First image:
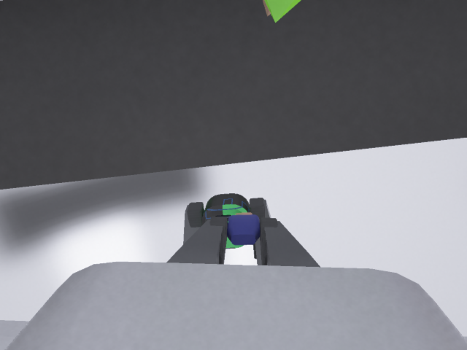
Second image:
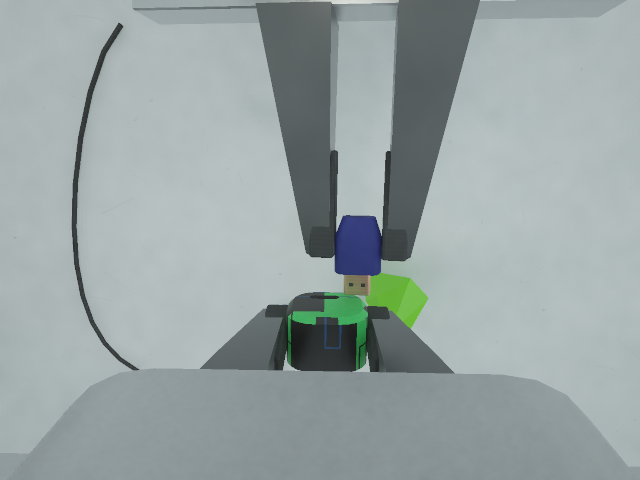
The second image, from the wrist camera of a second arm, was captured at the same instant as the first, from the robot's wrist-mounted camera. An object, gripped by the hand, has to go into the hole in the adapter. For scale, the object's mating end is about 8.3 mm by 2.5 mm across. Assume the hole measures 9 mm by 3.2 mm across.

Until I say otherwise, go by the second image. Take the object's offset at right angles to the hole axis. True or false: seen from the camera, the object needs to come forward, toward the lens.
True

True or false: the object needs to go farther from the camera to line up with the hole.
False

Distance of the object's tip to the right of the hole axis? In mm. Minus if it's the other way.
9.9

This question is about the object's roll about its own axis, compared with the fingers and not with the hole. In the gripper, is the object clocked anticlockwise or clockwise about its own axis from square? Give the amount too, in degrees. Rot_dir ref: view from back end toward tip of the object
Anticlockwise, 3°

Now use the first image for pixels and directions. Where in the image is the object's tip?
(243, 214)

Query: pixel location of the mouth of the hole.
(223, 218)

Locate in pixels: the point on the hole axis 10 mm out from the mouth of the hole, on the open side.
(221, 227)

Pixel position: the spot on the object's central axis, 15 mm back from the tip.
(243, 229)

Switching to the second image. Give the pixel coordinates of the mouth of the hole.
(324, 297)

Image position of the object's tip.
(356, 294)

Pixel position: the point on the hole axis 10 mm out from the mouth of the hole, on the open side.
(325, 265)

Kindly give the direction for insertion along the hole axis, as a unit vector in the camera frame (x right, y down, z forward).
[-0.01, 0.98, 0.21]

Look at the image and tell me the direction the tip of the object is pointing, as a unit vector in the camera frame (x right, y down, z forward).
[-0.02, 0.98, 0.20]

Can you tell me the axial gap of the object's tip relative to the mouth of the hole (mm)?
0.7 mm

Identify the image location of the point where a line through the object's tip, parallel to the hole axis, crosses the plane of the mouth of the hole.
(356, 296)

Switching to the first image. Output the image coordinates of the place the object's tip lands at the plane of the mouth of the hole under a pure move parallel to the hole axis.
(243, 214)
